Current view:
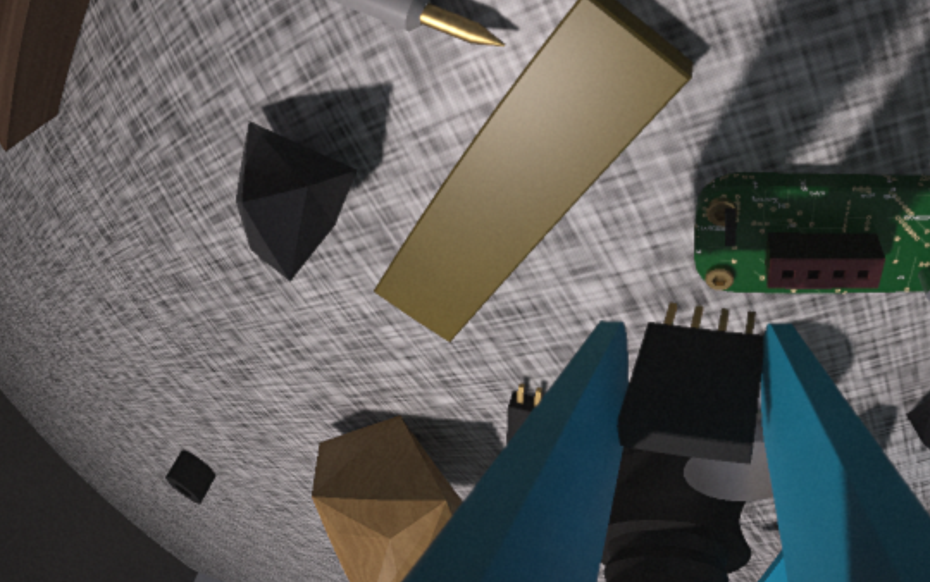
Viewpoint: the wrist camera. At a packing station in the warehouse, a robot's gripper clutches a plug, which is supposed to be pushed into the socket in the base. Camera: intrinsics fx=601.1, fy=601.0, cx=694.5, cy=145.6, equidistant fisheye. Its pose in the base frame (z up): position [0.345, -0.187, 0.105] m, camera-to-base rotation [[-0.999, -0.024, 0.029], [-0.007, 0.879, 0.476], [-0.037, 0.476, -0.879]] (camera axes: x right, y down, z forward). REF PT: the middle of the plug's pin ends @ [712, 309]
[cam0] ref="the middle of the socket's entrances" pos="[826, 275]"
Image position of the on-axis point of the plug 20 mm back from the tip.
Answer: [695, 389]

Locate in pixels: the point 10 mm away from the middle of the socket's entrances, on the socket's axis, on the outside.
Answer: [833, 310]

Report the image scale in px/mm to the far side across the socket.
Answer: 3.8

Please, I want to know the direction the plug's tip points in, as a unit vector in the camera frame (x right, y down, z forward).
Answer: [0.16, -0.47, 0.87]

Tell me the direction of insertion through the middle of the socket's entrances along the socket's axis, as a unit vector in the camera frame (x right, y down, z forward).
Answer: [0.04, -0.48, 0.88]

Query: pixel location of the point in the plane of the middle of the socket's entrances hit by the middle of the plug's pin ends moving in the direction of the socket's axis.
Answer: [712, 291]

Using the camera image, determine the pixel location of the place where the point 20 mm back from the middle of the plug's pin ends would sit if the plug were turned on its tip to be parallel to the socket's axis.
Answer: [710, 390]

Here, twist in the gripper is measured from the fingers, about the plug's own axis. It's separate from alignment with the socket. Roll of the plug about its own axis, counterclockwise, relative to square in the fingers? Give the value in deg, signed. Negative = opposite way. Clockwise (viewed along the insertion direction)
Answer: 0

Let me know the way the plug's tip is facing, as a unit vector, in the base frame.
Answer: [-0.12, 0.00, -0.99]

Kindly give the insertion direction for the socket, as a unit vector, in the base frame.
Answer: [0.00, 0.00, -1.00]

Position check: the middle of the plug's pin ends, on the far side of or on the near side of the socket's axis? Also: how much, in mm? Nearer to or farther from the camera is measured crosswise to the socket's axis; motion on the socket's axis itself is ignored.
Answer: 1.1 mm to the far side

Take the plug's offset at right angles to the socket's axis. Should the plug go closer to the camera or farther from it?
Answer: Closer

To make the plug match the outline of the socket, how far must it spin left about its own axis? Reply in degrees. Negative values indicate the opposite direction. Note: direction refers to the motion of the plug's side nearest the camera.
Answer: 0

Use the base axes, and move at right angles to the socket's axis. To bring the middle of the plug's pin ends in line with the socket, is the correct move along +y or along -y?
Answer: -y

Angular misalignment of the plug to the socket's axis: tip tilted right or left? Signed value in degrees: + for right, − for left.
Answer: 7

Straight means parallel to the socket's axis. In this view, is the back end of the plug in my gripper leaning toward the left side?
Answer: Yes
